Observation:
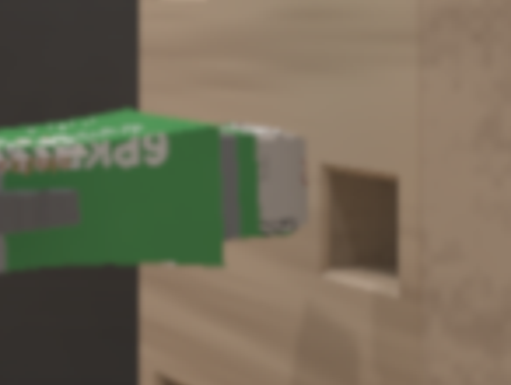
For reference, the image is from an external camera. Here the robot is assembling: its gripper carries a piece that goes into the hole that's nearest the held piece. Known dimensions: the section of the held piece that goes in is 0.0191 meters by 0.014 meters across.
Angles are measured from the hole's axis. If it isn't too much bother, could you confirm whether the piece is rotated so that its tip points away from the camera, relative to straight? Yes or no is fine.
No
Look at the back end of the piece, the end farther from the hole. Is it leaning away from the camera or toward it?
Away
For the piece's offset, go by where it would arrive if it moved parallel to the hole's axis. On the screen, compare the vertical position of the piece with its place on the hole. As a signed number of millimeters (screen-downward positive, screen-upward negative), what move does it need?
+7.6 mm
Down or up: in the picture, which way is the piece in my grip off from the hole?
up
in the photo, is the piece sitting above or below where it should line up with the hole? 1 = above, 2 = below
1
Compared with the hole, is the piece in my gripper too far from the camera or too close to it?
It's too far from the camera.
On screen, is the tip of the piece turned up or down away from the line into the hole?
up
